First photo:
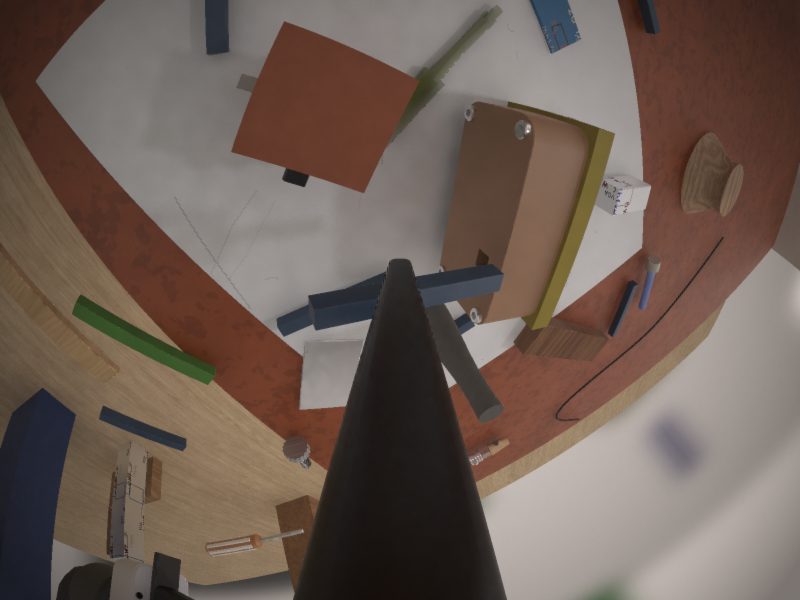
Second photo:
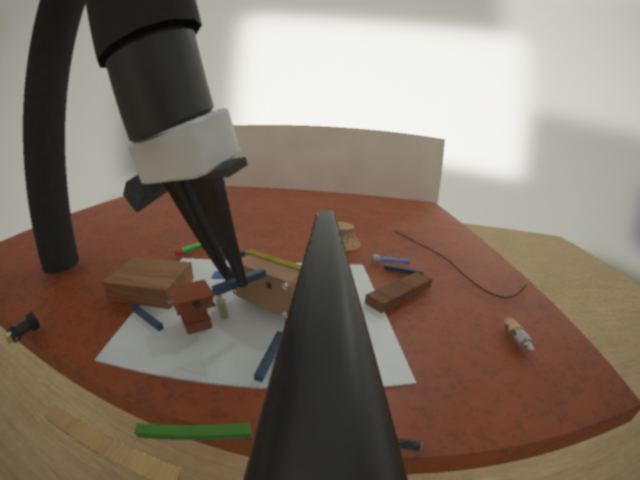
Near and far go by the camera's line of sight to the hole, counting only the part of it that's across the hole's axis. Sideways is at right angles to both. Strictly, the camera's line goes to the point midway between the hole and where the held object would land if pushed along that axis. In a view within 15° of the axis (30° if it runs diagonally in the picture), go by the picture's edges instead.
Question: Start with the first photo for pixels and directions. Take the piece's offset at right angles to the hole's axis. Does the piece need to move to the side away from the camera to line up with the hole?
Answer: Yes
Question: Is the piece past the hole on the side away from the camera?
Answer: No
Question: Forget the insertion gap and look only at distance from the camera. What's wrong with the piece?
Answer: Too close to the camera.
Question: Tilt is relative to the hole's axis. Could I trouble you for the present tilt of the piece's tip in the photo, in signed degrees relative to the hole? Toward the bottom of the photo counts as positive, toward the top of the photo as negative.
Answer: -3°
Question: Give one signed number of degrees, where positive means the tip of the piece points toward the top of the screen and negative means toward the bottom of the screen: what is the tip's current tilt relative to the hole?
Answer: 3
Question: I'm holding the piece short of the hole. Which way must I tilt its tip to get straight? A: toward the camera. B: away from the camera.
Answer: A
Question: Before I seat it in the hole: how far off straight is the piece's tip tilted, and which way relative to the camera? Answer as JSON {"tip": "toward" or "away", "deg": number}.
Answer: {"tip": "away", "deg": 4}
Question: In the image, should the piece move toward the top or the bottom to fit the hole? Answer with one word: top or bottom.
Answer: top
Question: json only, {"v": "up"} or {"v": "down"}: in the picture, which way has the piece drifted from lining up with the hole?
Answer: {"v": "down"}
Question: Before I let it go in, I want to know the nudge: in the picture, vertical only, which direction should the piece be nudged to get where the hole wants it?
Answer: Up
